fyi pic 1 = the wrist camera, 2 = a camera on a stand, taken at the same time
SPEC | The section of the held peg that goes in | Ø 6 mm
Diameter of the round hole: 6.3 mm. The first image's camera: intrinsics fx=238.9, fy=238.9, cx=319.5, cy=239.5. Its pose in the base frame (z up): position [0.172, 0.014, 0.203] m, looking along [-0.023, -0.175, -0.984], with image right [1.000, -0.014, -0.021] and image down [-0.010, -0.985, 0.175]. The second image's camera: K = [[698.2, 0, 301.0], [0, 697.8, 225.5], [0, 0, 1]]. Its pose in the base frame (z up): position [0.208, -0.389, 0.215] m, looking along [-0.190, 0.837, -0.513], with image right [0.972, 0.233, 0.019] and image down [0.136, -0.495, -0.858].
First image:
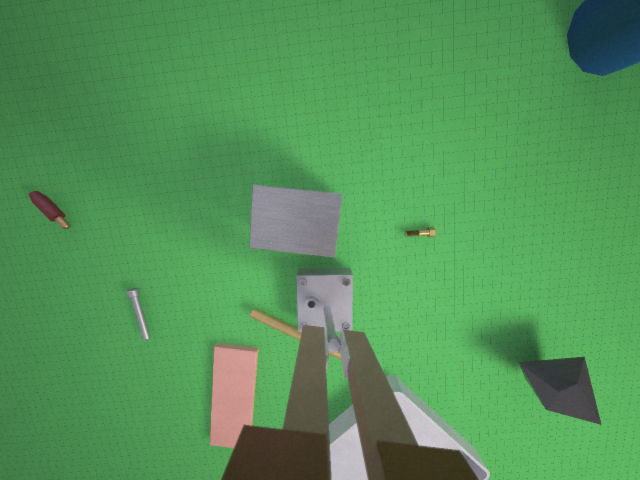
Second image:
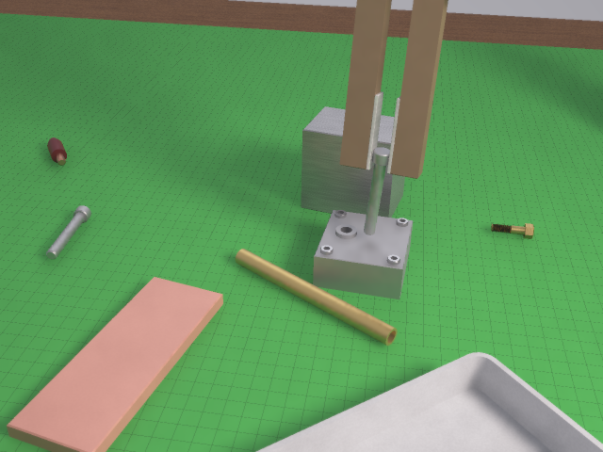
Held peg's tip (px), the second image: (369, 232)
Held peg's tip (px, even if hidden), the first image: (327, 308)
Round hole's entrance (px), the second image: (346, 229)
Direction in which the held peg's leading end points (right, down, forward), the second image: [-0.09, 0.84, 0.54]
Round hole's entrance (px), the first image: (311, 304)
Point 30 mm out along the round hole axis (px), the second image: (349, 179)
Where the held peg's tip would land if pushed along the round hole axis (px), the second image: (368, 235)

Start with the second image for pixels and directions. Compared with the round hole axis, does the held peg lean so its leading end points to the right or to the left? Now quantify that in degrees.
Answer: 4° left

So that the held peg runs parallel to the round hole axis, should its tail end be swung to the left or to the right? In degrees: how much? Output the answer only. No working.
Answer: 4° left
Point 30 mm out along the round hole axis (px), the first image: (309, 323)

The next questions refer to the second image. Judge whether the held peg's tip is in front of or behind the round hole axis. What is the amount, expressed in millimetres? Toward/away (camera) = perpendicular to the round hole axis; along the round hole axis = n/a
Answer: 5 mm in front

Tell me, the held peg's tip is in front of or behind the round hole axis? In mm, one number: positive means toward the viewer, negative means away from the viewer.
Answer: 5
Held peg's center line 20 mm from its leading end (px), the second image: (374, 200)
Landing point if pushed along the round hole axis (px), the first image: (327, 307)

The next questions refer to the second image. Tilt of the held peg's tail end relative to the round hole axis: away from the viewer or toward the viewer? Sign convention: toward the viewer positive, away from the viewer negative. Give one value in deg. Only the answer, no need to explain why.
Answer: 1

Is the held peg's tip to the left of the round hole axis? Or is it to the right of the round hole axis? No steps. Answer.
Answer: Right

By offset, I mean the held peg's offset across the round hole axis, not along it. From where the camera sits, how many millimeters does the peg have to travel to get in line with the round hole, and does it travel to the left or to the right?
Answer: 12 mm, to the left

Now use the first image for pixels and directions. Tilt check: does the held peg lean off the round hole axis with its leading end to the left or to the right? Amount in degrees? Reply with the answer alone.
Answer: 4° left

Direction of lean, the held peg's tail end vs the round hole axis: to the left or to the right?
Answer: Right

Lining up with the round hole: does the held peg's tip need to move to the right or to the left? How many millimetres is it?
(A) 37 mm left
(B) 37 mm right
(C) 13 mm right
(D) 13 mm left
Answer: D
